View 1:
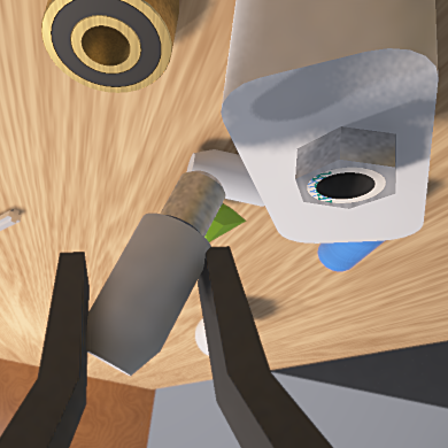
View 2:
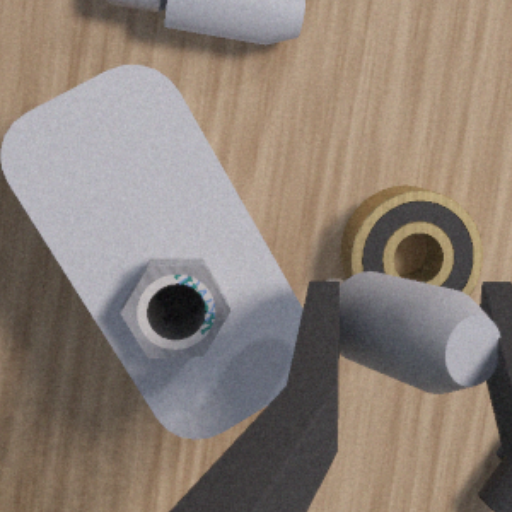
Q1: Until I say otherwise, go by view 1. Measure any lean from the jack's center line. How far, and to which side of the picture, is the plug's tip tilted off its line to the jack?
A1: 18° to the right
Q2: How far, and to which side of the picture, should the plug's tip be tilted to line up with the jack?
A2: 18° to the left
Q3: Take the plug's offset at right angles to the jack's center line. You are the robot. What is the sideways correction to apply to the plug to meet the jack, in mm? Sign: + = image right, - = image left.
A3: +27.7 mm
